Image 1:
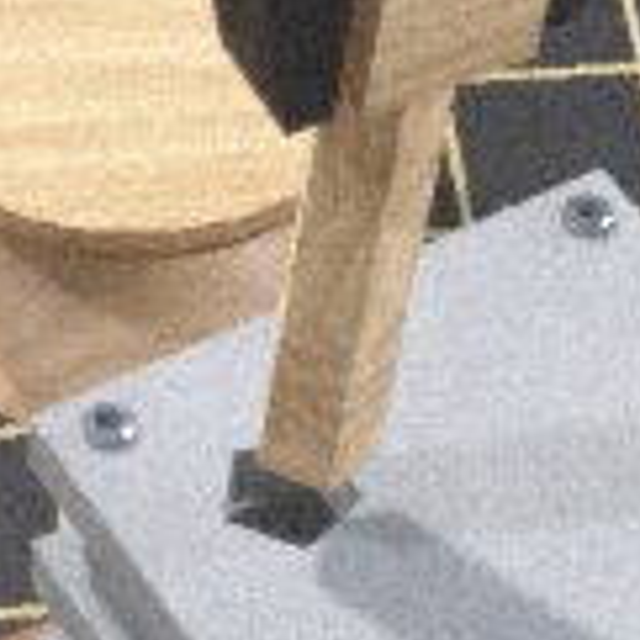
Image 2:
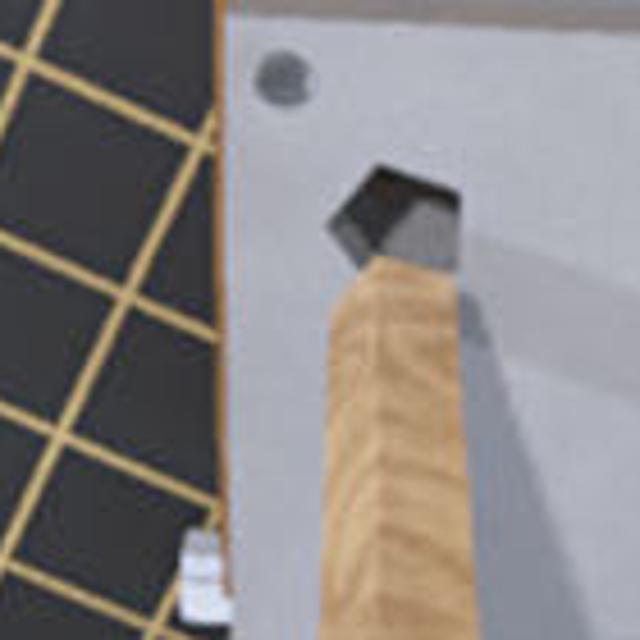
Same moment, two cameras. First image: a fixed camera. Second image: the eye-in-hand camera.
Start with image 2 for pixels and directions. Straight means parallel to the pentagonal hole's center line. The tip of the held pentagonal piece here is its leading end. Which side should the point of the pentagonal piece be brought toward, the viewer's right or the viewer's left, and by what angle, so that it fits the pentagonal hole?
The viewer's right, 4°

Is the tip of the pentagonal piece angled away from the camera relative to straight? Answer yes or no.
no

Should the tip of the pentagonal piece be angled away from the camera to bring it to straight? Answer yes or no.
yes

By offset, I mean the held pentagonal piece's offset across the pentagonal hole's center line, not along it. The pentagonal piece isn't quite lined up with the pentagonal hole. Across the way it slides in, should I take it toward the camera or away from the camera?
toward

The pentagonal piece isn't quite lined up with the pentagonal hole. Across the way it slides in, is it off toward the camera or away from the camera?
away

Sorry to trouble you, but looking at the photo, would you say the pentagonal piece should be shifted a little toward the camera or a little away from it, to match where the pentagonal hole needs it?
toward
